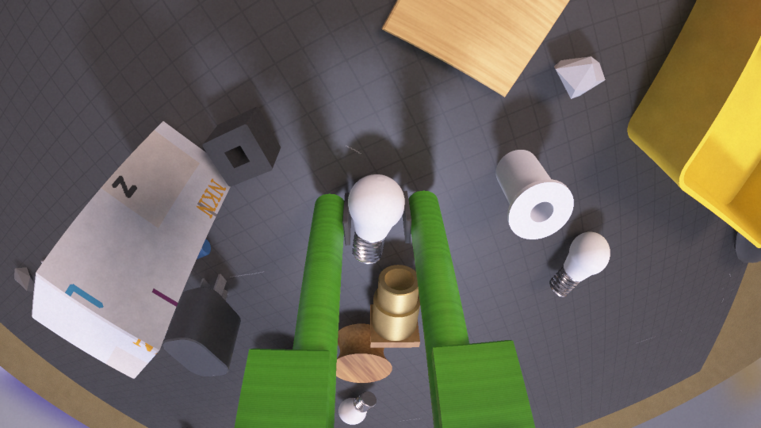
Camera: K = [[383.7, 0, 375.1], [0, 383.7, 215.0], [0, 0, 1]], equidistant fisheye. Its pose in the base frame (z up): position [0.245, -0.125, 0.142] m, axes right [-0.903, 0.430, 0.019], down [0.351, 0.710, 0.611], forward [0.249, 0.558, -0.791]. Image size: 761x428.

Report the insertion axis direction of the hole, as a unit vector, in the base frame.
[0.46, 0.89, 0.00]
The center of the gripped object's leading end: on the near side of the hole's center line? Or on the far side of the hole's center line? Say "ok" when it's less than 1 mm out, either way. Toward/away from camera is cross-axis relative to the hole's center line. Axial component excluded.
Near side
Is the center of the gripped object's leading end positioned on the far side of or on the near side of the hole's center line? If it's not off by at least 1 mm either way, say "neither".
Near side
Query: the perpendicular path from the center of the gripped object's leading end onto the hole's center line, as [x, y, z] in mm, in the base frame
[-14.7, 7.6, -1.7]
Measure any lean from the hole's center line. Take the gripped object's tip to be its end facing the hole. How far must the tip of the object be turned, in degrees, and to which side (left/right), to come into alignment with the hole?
7 degrees, right
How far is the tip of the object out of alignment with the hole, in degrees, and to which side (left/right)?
7 degrees, left
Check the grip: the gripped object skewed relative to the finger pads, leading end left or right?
Left
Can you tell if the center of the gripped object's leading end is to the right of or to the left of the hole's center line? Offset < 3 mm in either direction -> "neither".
Left
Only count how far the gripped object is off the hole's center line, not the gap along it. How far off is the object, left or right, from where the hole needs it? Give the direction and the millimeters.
16.4 mm left
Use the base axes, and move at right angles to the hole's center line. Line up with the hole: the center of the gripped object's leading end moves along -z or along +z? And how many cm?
-z, 0.17 cm
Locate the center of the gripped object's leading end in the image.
[366, 253]
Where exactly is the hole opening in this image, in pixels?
[399, 279]
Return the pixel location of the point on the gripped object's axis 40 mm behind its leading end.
[380, 180]
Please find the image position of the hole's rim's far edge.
[399, 268]
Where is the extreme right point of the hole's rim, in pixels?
[414, 280]
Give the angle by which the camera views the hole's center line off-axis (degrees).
43°
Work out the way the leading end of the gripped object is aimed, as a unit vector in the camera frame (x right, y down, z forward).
[-0.15, 0.78, 0.61]
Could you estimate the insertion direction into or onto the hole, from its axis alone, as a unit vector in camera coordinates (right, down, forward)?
[-0.04, 0.79, 0.61]
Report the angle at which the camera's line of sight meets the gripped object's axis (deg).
47°
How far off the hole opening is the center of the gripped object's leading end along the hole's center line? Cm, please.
1.86 cm
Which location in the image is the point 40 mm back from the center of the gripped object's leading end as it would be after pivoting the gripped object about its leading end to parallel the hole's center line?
[368, 179]
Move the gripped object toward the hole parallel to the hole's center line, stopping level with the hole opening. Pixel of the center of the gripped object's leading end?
[365, 281]
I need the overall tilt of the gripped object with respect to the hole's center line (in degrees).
7°
